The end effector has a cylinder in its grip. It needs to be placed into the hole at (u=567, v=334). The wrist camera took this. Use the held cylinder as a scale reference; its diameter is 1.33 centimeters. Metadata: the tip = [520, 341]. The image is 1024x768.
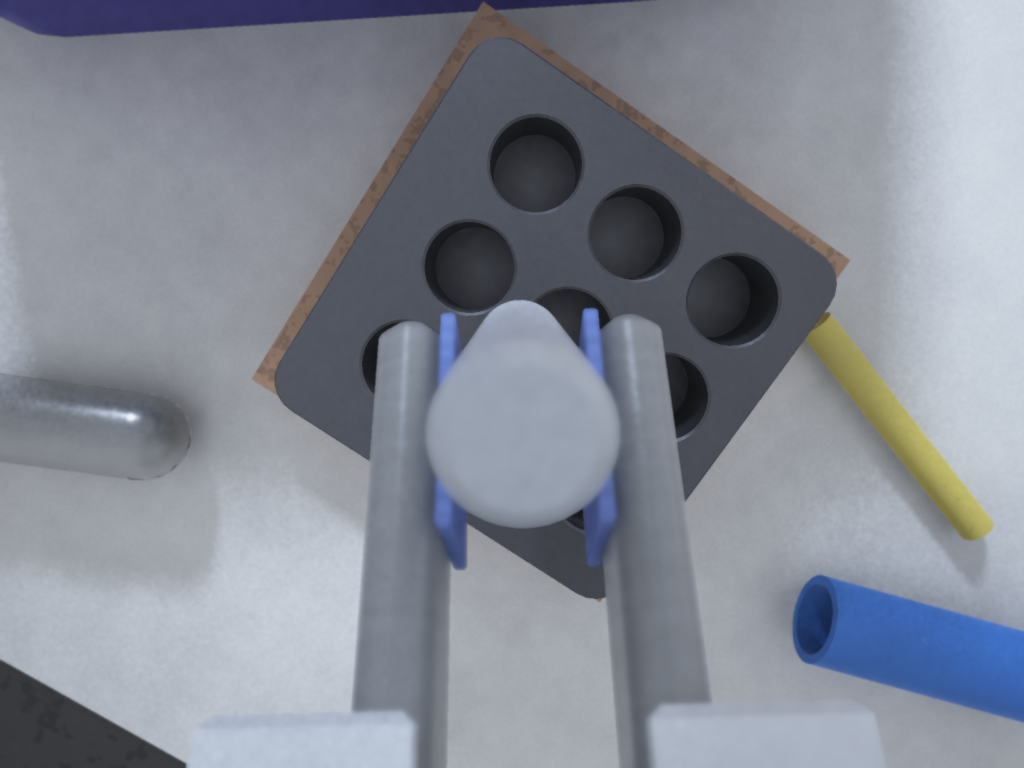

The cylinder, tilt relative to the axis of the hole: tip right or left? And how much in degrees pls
0.5° left

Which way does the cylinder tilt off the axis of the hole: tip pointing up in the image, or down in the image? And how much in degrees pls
0.1° up
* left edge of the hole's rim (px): [523, 333]
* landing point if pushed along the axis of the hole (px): [520, 332]
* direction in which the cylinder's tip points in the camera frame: [0.01, -0.16, 0.99]
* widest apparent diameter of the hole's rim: 90 px
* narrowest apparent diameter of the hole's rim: 88 px
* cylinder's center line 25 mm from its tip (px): [520, 360]
